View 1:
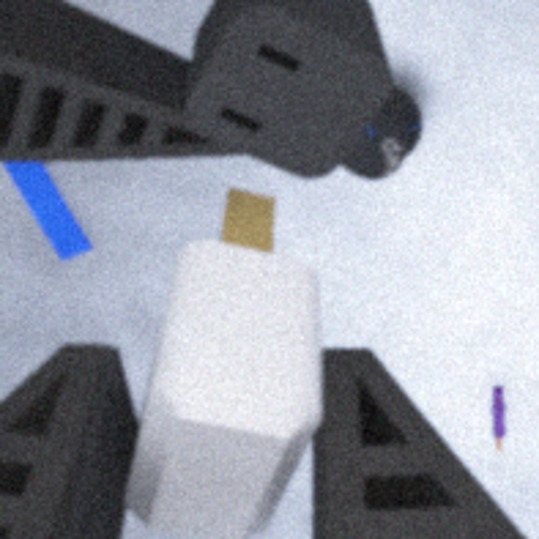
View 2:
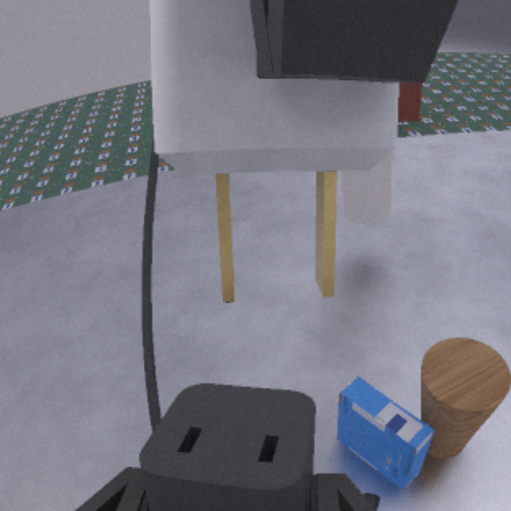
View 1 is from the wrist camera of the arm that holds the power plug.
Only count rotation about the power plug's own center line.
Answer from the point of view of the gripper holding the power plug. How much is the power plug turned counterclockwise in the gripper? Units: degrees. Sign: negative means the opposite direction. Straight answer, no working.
-17

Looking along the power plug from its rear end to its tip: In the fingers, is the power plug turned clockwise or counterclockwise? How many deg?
Clockwise, 17 degrees

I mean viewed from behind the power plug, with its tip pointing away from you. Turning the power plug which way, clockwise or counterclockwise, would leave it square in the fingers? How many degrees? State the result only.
Counterclockwise, 17 degrees
